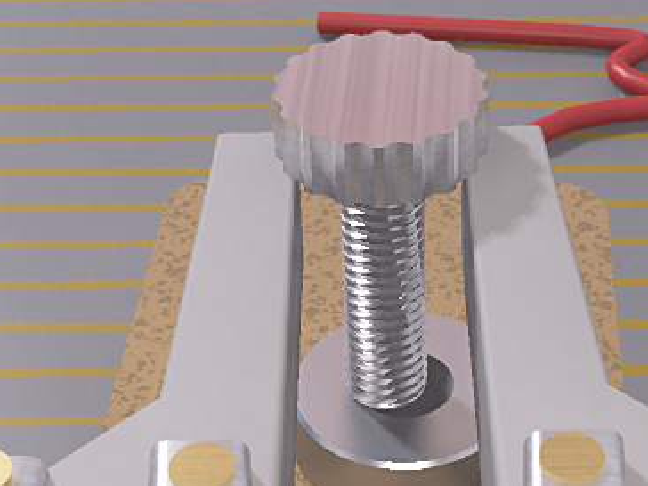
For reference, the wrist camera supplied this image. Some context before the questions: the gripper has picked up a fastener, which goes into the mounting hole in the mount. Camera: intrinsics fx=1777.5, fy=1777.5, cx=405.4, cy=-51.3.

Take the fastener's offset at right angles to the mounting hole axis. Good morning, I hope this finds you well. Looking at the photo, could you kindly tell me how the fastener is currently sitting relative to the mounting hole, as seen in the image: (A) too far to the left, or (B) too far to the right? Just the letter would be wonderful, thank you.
A
